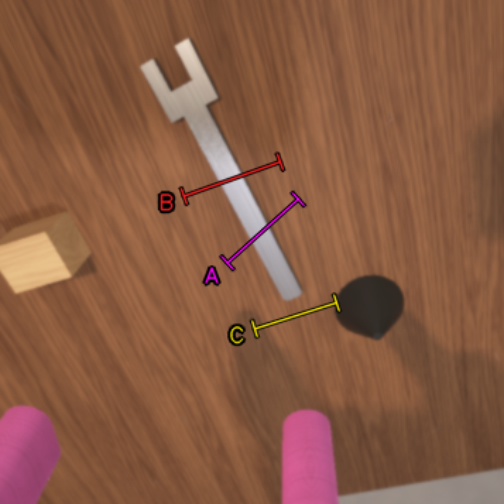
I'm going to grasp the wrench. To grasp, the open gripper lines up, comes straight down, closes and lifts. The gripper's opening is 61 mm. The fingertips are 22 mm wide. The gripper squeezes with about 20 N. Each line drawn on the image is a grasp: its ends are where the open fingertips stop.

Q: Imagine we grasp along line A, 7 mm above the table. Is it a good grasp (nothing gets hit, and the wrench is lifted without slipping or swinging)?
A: No.
